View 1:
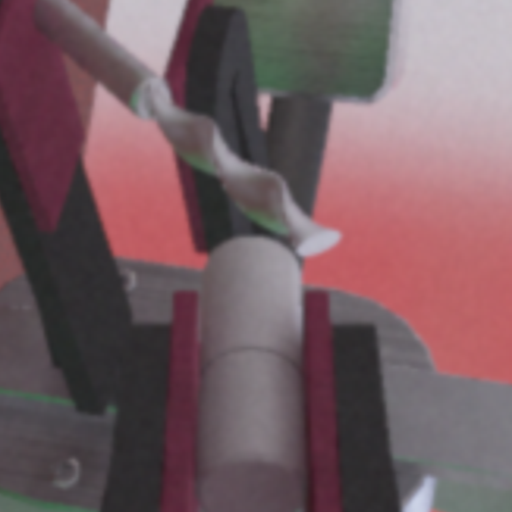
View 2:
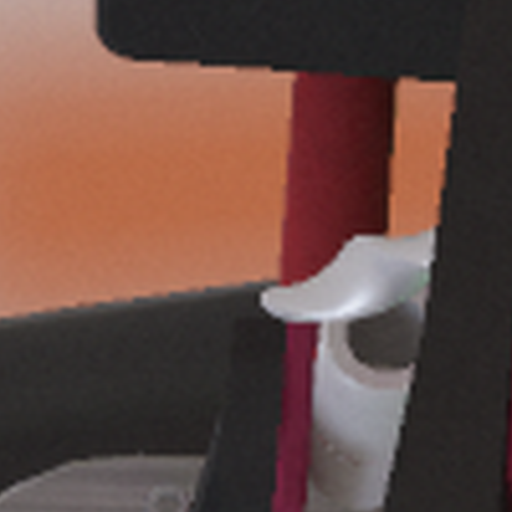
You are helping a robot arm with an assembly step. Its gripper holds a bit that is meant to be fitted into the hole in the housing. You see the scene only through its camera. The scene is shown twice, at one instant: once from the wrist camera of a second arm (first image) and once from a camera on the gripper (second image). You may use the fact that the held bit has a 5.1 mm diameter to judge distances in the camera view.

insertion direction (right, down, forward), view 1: [0.00, 0.67, -0.74]
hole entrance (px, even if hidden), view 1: [251, 271]
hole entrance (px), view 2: [388, 332]
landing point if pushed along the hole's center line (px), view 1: [320, 272]
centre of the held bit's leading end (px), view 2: [292, 304]
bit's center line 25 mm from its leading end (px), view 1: [183, 126]
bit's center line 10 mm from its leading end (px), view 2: [386, 266]
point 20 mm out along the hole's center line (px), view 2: [411, 218]
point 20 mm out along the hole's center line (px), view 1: [251, 149]
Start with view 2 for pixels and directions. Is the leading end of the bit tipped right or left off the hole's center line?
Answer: left
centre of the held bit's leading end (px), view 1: [319, 243]
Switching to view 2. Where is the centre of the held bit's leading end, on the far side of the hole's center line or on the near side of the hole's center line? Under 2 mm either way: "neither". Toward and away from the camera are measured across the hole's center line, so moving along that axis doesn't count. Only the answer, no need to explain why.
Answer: neither
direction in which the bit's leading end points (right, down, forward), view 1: [0.55, 0.54, -0.64]
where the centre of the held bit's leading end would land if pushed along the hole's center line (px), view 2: [290, 327]
